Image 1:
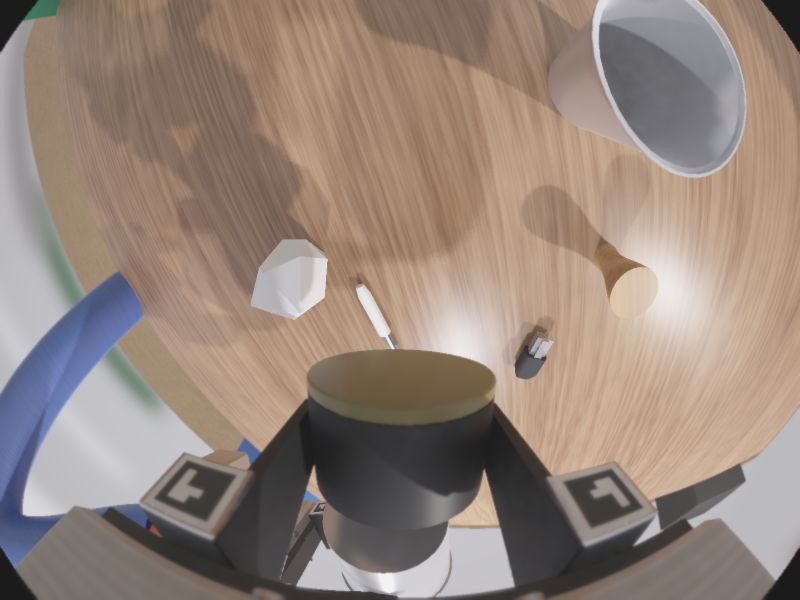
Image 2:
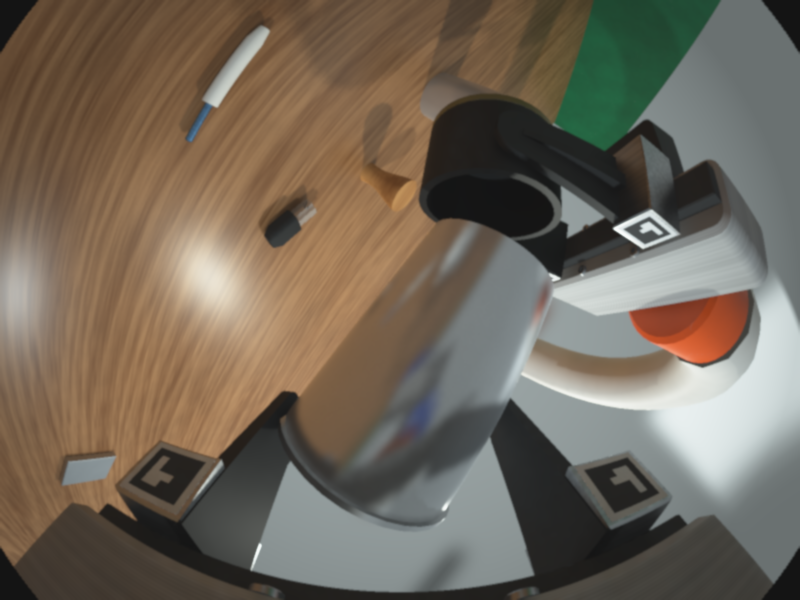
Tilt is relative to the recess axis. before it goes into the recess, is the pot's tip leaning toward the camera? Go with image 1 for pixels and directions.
yes
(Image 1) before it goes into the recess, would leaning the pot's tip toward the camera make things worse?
yes
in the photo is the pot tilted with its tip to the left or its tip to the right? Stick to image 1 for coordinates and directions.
left
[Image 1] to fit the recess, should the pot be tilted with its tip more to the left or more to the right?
right
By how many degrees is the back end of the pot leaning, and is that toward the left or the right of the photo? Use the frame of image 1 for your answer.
4°, toward the right.
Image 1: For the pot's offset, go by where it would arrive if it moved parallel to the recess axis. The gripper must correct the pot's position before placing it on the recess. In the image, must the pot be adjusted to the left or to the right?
To the right
